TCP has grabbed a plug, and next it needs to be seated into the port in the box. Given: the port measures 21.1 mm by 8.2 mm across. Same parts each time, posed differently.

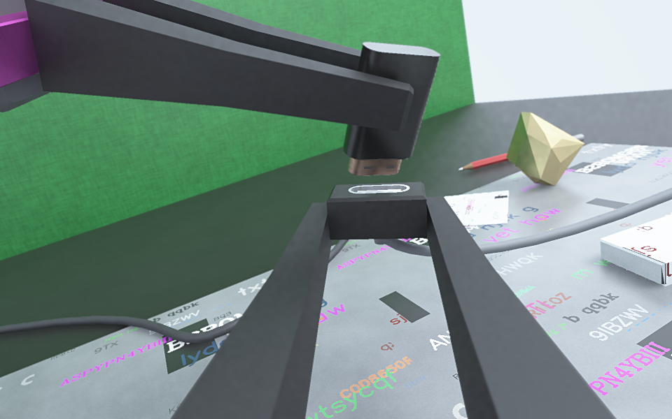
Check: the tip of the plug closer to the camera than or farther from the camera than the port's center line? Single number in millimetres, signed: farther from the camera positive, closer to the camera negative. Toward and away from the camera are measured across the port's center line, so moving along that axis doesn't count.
0.1
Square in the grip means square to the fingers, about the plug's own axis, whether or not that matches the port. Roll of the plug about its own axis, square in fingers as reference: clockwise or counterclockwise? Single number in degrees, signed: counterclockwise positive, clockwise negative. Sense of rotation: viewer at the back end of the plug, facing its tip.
27.9
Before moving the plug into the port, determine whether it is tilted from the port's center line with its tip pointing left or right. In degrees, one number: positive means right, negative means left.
-14.5
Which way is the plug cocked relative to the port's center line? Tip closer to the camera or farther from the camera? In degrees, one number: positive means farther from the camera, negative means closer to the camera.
13.6
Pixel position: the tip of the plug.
(373,170)
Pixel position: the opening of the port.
(378,188)
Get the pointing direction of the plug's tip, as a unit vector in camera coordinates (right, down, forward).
[-0.16, 0.82, 0.54]

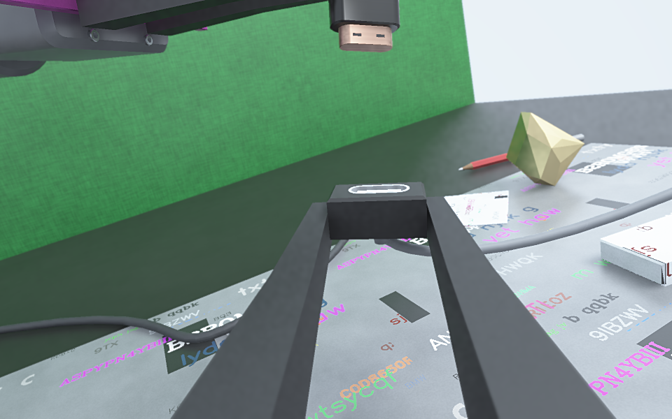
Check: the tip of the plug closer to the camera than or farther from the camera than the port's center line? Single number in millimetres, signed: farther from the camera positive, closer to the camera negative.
13.9
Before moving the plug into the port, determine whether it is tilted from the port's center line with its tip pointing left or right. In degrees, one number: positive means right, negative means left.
0.0
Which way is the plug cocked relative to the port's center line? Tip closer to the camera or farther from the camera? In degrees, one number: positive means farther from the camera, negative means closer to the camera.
-18.3
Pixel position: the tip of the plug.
(366,48)
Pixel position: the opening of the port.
(378,188)
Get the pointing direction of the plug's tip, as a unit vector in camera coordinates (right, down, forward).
[0.05, 1.00, 0.01]

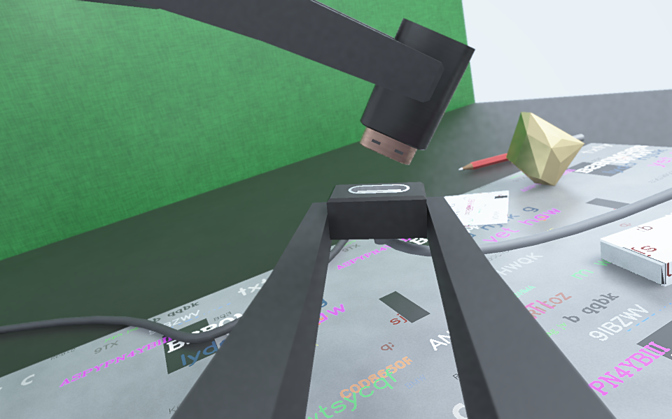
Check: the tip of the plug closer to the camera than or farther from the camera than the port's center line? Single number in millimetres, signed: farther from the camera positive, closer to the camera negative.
1.6
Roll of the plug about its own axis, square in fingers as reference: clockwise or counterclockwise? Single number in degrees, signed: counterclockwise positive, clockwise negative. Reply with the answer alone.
0.0
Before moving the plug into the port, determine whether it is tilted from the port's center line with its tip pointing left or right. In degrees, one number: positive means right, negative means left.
-26.1
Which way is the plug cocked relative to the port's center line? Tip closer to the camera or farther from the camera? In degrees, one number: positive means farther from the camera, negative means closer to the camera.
4.0
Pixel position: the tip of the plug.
(384,153)
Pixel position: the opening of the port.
(378,188)
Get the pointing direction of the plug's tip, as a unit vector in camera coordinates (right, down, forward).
[-0.36, 0.84, 0.40]

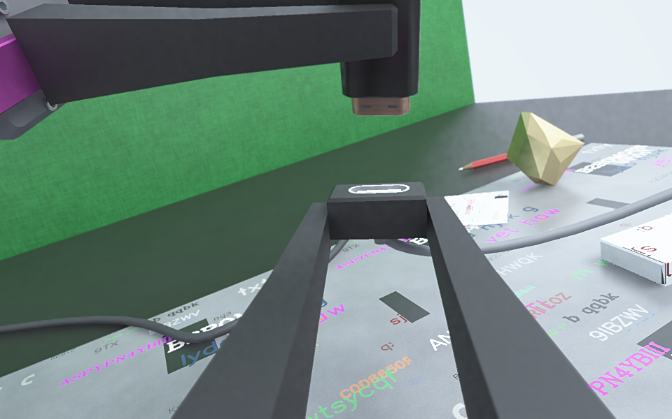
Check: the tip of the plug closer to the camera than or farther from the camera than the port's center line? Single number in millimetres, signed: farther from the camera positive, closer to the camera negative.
-0.1
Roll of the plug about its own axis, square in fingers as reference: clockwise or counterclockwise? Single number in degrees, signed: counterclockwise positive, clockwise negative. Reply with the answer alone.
-3.6
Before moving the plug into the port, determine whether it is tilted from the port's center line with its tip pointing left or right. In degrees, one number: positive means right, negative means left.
-0.7
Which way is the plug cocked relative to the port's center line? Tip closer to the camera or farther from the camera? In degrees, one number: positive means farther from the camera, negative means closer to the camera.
18.3
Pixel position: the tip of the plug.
(380,111)
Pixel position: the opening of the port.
(378,188)
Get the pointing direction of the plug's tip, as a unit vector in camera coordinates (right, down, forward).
[0.08, 0.79, 0.61]

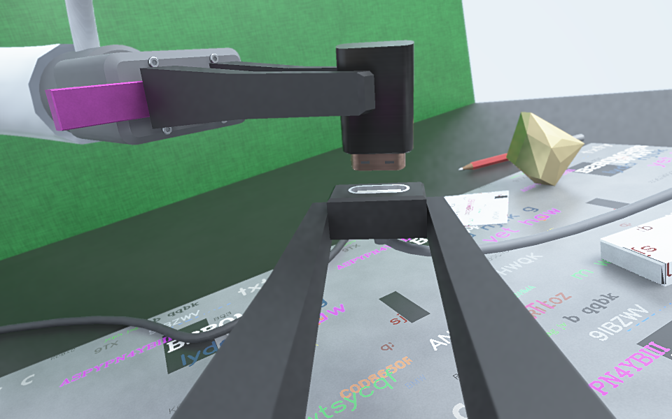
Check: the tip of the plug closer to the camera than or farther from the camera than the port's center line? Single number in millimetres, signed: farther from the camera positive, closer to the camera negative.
4.3
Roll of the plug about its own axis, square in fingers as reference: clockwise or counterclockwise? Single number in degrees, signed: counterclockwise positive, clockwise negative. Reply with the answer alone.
30.0
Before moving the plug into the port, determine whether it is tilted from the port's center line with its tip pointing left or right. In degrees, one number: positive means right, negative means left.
-0.8
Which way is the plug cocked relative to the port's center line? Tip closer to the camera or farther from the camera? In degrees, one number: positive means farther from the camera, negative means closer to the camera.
9.6
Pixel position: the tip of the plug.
(378,166)
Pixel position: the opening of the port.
(378,188)
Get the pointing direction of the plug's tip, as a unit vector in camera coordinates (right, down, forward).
[0.07, 0.88, 0.48]
